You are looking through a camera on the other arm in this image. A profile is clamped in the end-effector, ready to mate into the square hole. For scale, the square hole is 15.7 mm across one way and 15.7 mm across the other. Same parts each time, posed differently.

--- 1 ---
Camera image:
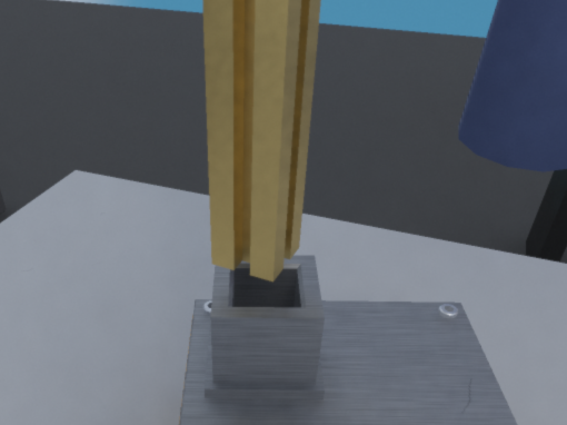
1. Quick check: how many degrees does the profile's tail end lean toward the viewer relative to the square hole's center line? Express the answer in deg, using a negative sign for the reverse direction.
0.0
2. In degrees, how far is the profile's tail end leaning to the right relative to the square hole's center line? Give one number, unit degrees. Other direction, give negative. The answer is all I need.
0.0
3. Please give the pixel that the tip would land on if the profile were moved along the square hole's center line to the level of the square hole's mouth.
[255, 283]
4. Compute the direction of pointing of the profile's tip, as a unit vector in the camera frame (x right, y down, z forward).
[0.00, 0.76, 0.65]

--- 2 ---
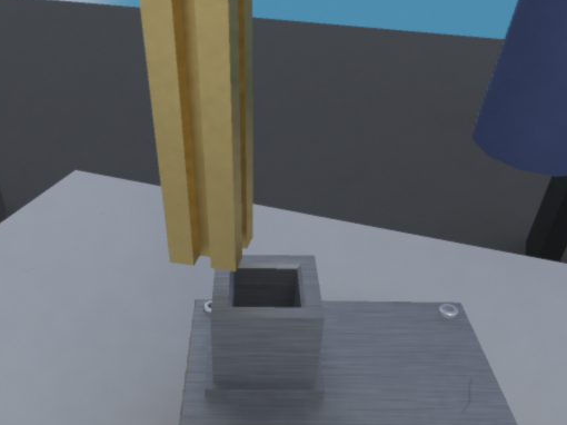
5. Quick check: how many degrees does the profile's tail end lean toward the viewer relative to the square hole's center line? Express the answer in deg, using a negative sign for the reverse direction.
-1.5
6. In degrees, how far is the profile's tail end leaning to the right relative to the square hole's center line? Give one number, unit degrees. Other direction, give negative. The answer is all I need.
-1.3
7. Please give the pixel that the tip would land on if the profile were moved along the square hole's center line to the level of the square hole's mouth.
[213, 283]
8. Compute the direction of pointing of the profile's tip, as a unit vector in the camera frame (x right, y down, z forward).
[0.03, 0.78, 0.63]

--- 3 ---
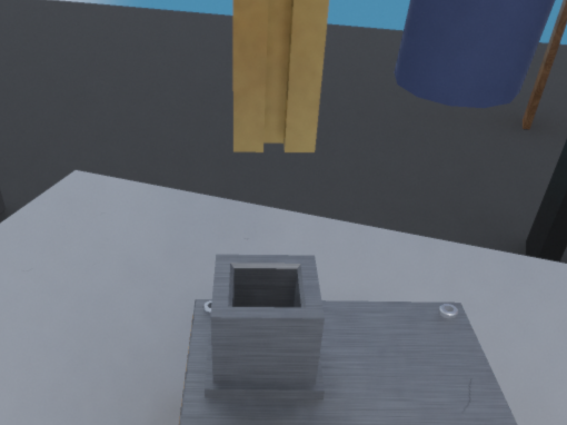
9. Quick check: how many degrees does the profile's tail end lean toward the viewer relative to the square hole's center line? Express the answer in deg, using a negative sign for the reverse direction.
0.0
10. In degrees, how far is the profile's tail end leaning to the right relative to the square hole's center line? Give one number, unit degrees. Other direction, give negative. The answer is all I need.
0.0
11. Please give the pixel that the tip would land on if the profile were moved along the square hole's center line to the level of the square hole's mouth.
[266, 284]
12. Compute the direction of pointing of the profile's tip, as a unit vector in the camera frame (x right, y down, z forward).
[0.00, 0.76, 0.65]

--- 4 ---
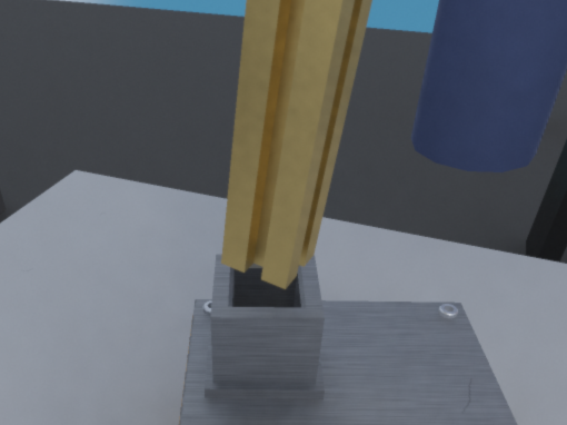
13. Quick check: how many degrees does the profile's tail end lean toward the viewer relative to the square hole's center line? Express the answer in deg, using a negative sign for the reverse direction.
0.9
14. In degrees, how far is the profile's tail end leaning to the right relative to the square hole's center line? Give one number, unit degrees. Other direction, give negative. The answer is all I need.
5.6
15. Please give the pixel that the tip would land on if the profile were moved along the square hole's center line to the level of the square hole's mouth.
[266, 300]
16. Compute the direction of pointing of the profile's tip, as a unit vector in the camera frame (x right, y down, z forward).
[-0.09, 0.74, 0.67]

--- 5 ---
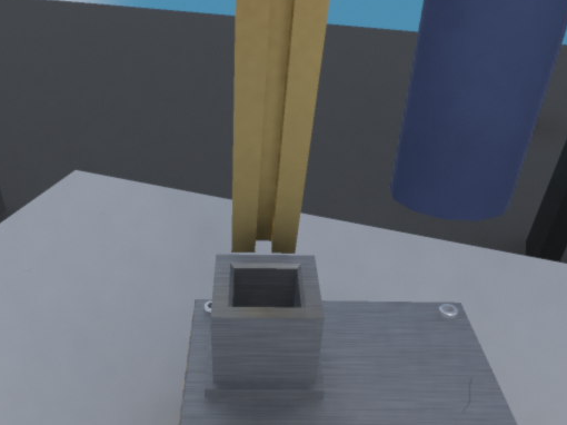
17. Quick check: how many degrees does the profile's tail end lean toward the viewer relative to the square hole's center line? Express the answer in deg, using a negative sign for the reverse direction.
9.8
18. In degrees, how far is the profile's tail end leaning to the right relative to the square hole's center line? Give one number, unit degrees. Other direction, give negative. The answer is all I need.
1.6
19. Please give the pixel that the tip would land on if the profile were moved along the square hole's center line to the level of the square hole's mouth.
[261, 256]
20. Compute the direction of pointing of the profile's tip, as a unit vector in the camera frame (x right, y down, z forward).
[-0.02, 0.64, 0.77]
